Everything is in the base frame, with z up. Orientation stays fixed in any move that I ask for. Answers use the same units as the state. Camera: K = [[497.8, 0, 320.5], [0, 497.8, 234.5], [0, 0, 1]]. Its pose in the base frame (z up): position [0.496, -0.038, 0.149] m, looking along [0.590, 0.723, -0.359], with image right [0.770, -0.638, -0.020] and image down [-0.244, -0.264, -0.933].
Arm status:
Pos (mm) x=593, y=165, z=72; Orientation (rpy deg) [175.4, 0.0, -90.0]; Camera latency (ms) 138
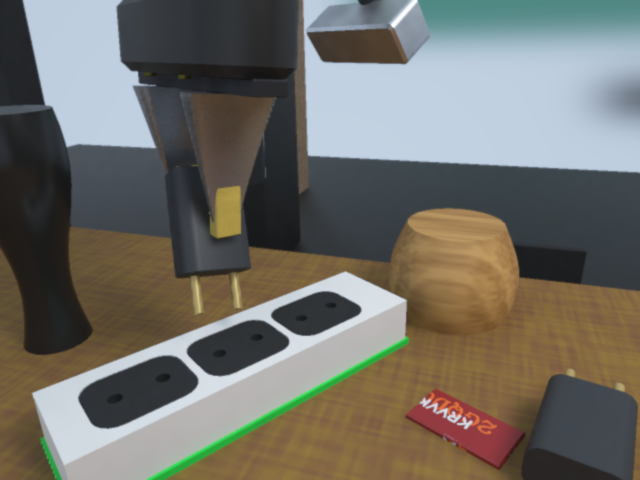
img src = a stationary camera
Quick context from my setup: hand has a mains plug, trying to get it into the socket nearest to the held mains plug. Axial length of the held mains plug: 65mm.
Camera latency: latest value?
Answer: 138 ms
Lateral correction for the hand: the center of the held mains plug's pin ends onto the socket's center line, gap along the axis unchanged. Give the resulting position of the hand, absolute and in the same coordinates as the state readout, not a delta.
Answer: x=595, y=154, z=72
